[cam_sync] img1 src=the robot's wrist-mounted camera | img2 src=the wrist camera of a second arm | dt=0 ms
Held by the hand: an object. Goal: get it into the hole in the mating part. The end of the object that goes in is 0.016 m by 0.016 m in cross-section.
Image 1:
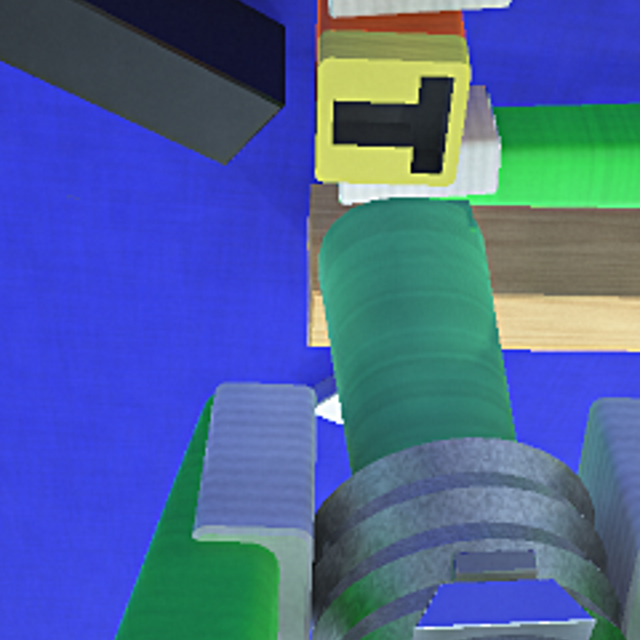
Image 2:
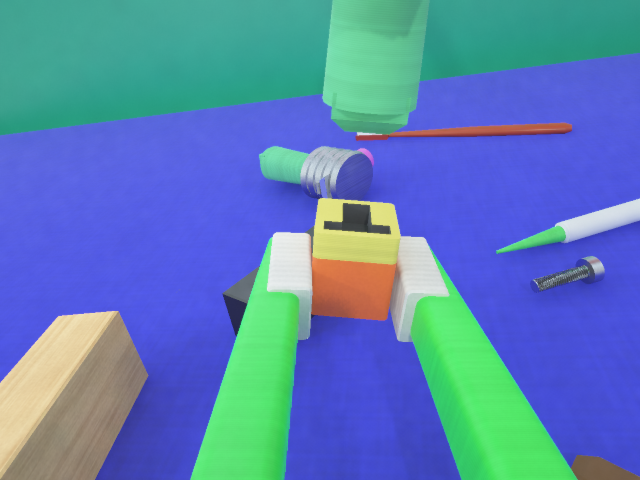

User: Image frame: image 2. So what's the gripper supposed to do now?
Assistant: Swing the object's tail end 3 deg further from the camera, pivoting on its tip. Then slide it straight in.

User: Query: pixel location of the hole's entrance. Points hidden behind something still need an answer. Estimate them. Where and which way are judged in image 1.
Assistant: (390, 125)

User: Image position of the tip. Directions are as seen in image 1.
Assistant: (395, 232)

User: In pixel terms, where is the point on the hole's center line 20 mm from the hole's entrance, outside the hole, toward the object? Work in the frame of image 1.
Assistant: (397, 216)

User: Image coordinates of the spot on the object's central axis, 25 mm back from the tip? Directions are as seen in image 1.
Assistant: (419, 375)

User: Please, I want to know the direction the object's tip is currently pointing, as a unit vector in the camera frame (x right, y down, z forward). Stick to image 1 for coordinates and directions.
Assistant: [-0.09, -0.75, 0.65]

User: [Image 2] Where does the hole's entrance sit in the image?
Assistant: (356, 217)

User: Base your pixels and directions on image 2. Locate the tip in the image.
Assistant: (366, 125)

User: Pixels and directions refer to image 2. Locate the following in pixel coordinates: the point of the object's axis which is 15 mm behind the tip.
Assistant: (374, 56)

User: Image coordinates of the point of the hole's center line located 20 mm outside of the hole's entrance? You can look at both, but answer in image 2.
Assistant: (365, 139)

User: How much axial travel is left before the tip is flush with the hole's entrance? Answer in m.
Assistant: 0.0230 m

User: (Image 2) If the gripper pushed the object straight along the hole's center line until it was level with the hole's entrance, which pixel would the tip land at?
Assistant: (356, 216)

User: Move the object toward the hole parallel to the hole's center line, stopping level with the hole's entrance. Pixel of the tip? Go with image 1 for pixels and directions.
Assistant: (387, 126)

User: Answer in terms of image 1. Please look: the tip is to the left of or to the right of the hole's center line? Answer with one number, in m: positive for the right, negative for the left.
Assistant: -0.0004
